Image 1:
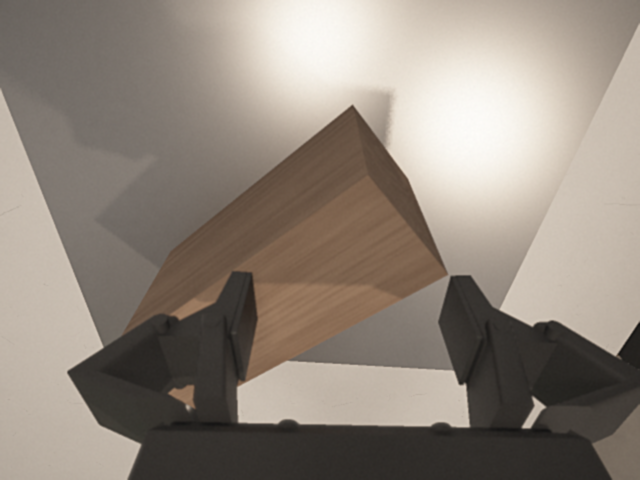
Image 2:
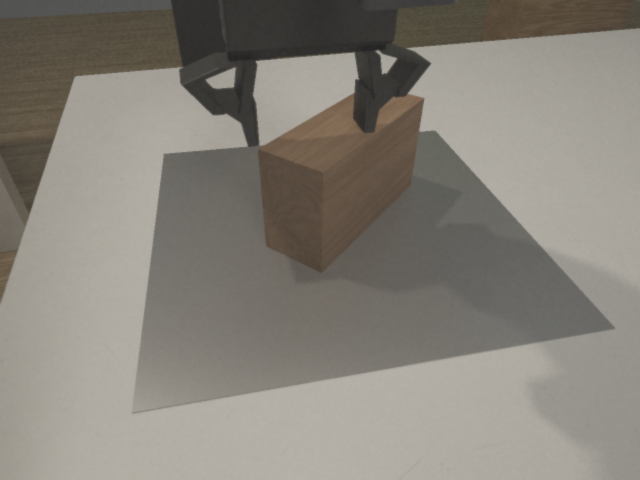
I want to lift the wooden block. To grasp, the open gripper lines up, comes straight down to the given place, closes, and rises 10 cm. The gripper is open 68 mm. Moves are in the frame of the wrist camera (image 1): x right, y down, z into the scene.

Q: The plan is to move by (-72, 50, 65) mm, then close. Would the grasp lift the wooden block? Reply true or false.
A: false

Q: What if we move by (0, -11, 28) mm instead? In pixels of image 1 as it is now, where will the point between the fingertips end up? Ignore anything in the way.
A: (344, 262)

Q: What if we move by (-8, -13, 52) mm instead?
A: (325, 256)
